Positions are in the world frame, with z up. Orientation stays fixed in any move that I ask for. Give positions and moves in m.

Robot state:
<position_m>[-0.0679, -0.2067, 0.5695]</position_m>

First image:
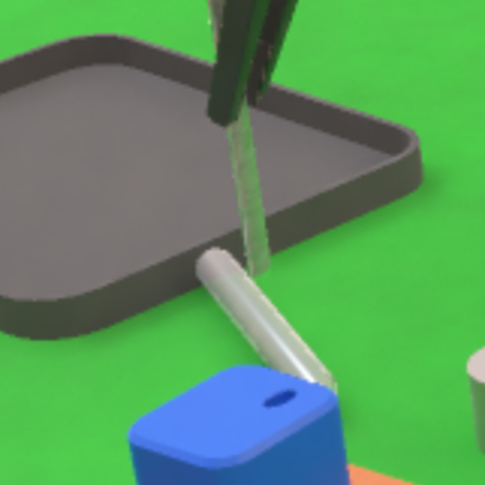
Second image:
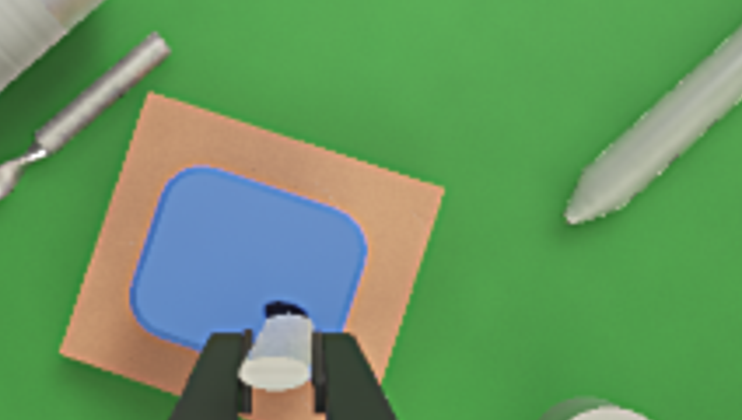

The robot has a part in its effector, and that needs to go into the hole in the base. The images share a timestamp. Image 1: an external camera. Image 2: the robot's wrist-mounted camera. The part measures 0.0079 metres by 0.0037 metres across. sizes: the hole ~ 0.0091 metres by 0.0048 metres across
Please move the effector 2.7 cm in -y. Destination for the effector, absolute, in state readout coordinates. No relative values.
[-0.0679, -0.2337, 0.5695]
